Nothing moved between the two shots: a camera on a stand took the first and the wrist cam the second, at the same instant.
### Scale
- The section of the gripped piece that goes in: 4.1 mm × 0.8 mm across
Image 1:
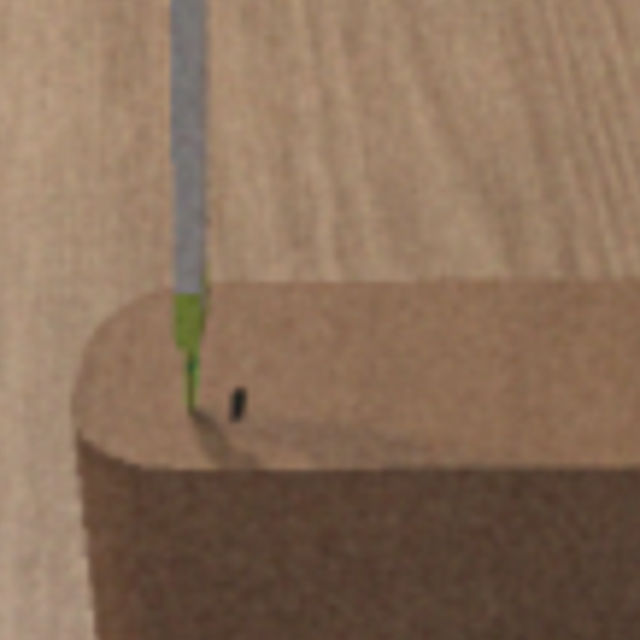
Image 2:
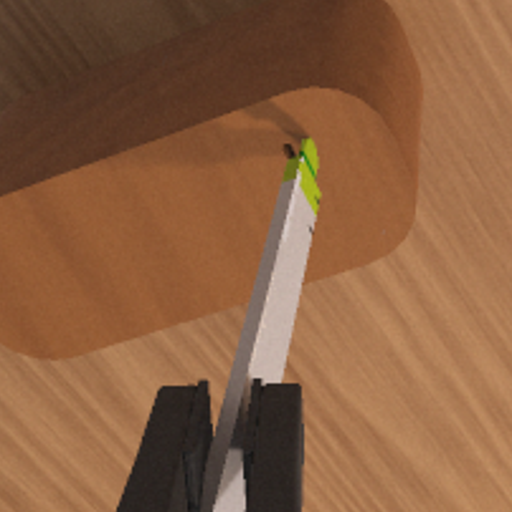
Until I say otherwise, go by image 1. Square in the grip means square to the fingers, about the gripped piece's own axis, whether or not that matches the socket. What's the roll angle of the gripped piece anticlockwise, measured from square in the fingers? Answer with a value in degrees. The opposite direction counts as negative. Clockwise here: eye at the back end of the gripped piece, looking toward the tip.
22
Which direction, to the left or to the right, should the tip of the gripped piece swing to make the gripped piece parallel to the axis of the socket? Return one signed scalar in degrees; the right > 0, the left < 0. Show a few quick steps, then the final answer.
Tip at [192, 411]
30 mm back along its center line: [189, 75]
If it were straight, that would be at [163, 77]
The difference has a component of 25.6 px to the right
At about 13.65 px/mm, that's 25.6 / 13.65 = 1.9 mm
Its back end leans asin(1.9 / 30) = 4° that way, so its tip points to the left
Answer: 4
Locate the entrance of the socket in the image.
[237, 404]
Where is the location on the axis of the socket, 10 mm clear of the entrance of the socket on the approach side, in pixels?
[229, 298]
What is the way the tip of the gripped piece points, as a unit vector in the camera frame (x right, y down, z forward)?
[-0.07, 0.88, 0.46]
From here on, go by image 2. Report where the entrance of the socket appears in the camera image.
[292, 158]
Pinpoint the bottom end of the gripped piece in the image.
[312, 143]
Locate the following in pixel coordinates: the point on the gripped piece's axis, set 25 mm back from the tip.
[284, 260]
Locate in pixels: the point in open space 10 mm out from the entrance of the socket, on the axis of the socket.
[284, 200]
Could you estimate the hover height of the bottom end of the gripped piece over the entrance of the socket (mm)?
0.2
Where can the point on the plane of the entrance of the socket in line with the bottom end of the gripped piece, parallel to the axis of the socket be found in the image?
[312, 142]
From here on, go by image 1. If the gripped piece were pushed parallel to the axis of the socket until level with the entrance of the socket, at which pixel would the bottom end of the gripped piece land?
[192, 413]
